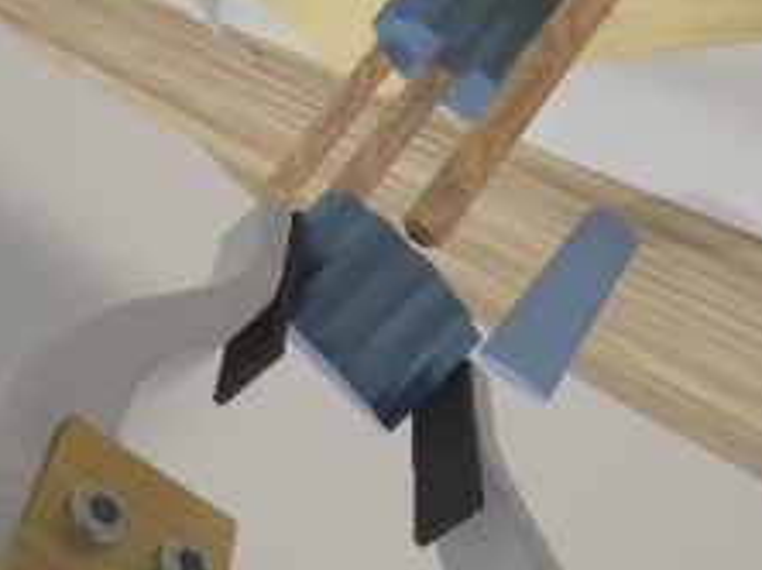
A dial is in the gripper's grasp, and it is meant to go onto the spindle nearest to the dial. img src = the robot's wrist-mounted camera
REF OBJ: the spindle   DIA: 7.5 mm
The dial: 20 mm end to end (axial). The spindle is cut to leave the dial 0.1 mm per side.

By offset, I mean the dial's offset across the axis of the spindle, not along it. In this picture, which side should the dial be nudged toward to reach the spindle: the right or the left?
It should be nudged toward the left.
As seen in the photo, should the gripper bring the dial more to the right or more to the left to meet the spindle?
It should bring it more to the left.
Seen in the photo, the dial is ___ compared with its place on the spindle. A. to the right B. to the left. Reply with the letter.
A
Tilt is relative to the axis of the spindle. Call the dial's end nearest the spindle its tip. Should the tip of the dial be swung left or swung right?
It should be swung left.
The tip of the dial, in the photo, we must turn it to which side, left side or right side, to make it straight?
left
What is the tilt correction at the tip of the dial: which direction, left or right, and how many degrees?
Left, 10°
